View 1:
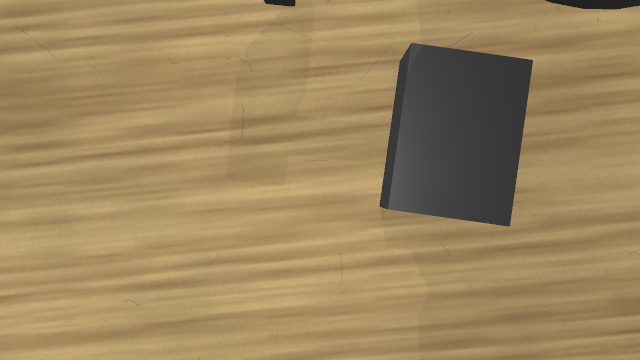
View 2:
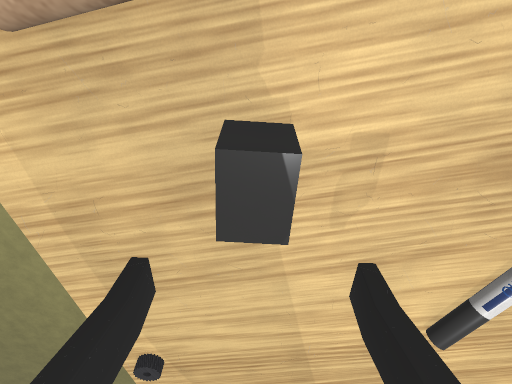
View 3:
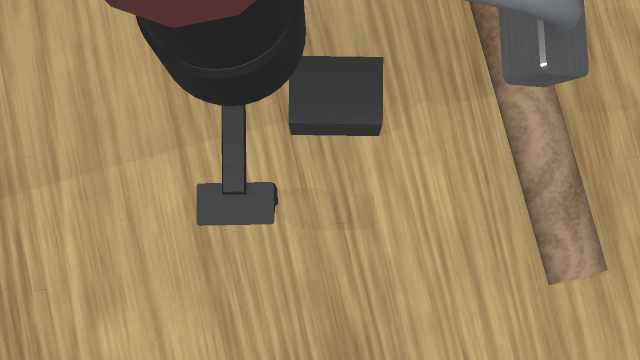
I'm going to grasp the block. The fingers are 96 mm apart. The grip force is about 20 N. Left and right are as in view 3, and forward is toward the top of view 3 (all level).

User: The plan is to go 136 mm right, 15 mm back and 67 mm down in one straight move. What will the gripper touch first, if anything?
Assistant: The table
